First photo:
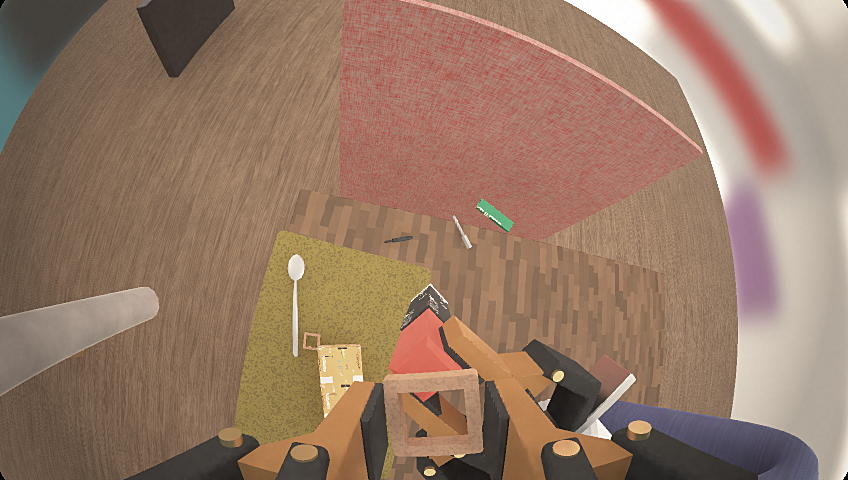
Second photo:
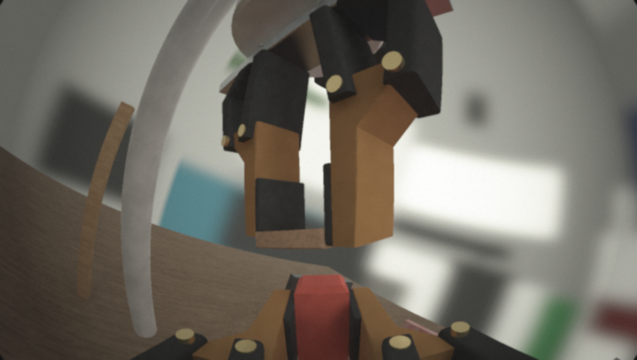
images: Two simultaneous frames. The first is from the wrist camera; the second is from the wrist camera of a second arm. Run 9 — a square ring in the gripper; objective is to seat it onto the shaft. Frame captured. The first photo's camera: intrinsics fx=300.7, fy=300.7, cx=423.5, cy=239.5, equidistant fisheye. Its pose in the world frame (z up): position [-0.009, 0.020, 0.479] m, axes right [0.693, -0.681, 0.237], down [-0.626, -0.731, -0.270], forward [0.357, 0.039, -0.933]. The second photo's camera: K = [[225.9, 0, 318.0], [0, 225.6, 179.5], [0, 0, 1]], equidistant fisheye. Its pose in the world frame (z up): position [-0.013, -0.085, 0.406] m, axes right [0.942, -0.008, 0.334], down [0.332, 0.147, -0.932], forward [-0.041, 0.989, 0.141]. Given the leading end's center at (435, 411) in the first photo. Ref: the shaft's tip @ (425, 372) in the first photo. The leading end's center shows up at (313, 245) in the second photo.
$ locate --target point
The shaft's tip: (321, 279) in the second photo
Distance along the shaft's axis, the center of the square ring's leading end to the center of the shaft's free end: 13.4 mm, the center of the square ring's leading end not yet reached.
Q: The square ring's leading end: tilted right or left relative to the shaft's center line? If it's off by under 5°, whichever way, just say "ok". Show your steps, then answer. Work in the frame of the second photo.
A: Leading end at (313, 245)
10 mm back along its center line: (311, 214)
If it were straight, that would be at (312, 213)
The difference has a component of 0.9 px left
At about 3.22 px/mm, that's 0.9 / 3.22 = 0.3 mm
Its rear end leans asin(0.3 / 10) = 2° that way, so its leading end points right
Answer: ok
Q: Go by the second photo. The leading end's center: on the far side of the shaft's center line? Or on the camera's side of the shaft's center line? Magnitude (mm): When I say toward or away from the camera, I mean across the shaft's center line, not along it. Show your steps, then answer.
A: The second photo: leading end at (313, 245), shaft at (321, 279)
The first photo: leading end at (435, 411), shaft at (425, 372)
Let g be the gap along the axis, d the offset away from the second photo's camera, and s the offset to the right in the second photo
s ≈ -2.4 mm
In the second photo it looks 10.7 mm out along the axis: 0.96 g + 0.29 d = 10.7
In the first photo it looks 11.5 mm out along the axis: 0.4 g - 0.63 d - 0.66 s = 11.5
Solving: g = 13.3 mm, d = -7.3 mm
Answer: Camera's side, 7.3 mm
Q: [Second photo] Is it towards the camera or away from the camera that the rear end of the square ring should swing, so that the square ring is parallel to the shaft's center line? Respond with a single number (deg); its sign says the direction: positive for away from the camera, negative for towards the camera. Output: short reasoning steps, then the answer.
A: If it were straight, the square ring would be seen about 82° from end-on
It's seen about 87° from end-on
Its rear end leans 87 - 82 = 5° away from the camera, so its leading end points towards the camera
Answer: -5
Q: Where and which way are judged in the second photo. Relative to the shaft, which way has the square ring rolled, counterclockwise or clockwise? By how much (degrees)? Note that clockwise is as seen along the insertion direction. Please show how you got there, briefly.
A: Across its leading end, its midline runs from (283, 245) to (349, 244)
Matched to the shaft, that would run from (272, 247) to (354, 243)
So it's rolled about 35° clockwise
Answer: Clockwise, 35°
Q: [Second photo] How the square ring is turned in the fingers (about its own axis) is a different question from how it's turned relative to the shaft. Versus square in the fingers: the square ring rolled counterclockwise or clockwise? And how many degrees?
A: Counterclockwise, 5°
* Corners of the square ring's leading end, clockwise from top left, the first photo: (385, 374), (476, 367), (482, 443), (397, 447)
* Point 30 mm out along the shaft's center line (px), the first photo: (421, 423)
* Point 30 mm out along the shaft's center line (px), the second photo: (319, 194)
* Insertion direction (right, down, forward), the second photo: [0.03, 0.99, -0.15]
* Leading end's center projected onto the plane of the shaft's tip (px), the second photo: (314, 286)
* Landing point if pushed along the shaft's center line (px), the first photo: (434, 391)
